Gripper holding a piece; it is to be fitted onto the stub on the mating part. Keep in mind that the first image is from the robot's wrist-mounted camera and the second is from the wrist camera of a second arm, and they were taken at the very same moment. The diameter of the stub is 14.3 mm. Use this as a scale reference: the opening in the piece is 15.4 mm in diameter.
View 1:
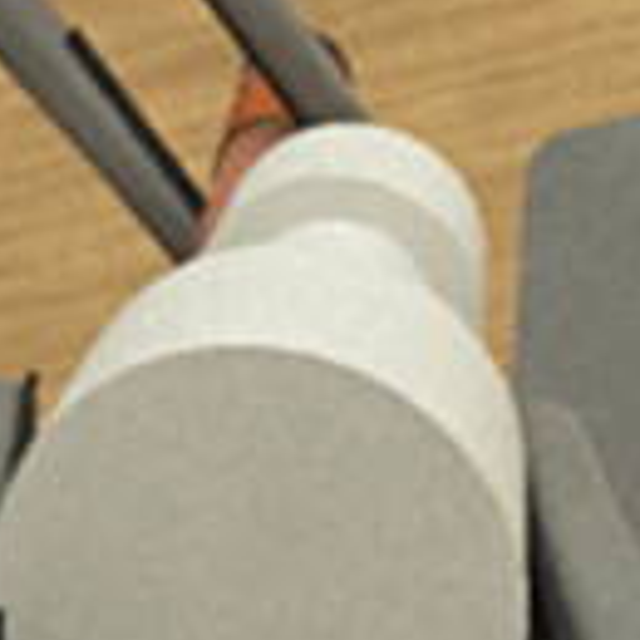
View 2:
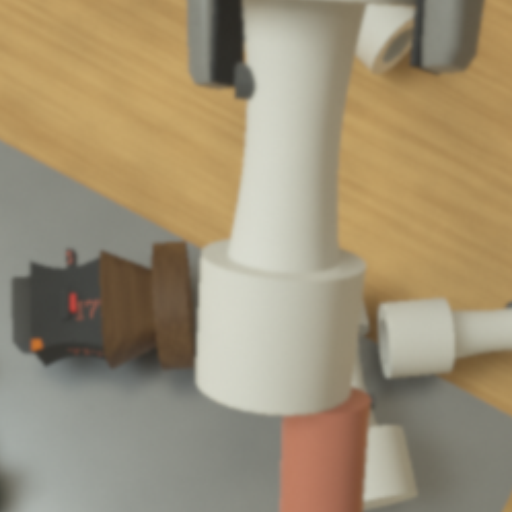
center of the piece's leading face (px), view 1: [352, 253]
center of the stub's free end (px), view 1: [261, 276]
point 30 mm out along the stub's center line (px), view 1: [244, 375]
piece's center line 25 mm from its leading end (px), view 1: [330, 330]
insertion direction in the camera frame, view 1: [0.09, -0.18, 0.98]
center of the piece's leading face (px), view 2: [273, 384]
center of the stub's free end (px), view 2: [326, 397]
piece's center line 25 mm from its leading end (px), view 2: [285, 233]
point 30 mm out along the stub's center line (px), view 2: [335, 209]
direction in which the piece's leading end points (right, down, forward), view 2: [-0.07, 0.90, 0.43]
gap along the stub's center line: 0.0010 m
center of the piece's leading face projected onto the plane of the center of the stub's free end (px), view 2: [273, 389]
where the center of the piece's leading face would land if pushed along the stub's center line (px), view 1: [352, 250]
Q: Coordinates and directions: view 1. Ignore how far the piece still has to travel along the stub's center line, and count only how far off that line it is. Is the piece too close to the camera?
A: Yes.
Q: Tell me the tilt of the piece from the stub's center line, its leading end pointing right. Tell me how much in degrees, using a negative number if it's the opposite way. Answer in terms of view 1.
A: 4
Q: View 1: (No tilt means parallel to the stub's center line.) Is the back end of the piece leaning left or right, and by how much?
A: Left, 4°
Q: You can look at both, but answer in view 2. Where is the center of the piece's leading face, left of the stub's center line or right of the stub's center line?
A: left
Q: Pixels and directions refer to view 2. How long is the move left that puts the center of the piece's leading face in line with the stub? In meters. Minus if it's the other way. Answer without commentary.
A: -0.0088
